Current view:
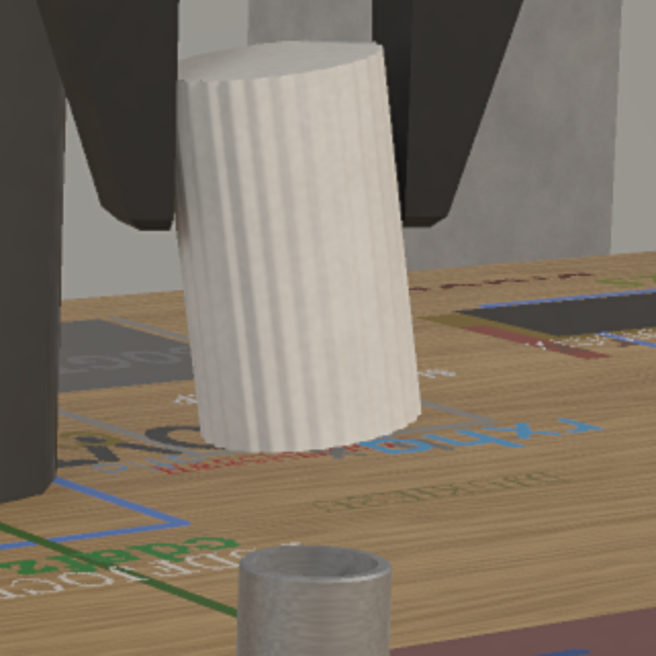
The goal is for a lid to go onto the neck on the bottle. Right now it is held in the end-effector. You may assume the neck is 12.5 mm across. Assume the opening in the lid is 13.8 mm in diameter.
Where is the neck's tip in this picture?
[315, 561]

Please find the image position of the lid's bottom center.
[311, 422]

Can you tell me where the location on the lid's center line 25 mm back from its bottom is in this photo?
[276, 117]

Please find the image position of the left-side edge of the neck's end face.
[239, 559]

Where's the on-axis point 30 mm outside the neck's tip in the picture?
[327, 195]

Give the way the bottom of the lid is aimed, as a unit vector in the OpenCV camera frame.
[0.11, 0.97, 0.23]

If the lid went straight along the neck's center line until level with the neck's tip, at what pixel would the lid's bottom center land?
[306, 563]

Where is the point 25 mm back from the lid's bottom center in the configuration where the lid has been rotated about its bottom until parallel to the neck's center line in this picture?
[321, 112]

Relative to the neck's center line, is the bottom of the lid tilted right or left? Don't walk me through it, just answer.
right

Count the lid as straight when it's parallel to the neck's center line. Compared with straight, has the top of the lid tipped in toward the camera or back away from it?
It has tipped 3.5 degrees in toward the camera.
